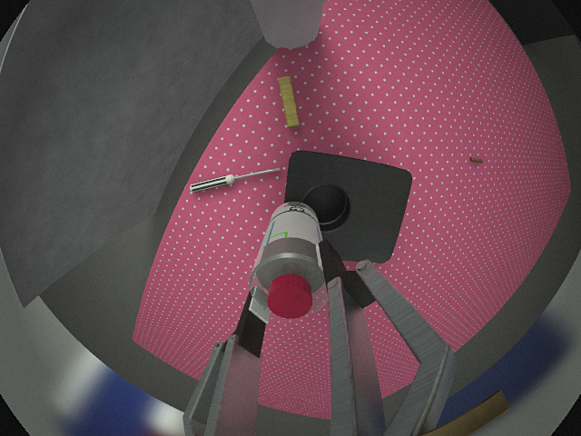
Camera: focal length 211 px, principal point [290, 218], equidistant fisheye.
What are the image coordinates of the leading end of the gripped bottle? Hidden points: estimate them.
[294, 224]
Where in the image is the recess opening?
[326, 208]
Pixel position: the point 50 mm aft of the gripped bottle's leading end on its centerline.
[293, 244]
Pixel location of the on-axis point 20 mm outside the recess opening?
[328, 214]
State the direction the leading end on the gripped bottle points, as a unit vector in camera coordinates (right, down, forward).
[0.04, -0.34, 0.94]
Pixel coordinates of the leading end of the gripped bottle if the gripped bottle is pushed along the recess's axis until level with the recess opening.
[294, 222]
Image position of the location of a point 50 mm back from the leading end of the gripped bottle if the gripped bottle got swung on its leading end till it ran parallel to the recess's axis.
[293, 244]
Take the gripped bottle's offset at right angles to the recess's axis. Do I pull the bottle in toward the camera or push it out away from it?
Pull it in toward the camera, 10.1 mm.
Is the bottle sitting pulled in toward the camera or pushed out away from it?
Pushed out away from the camera, 10.1 mm.
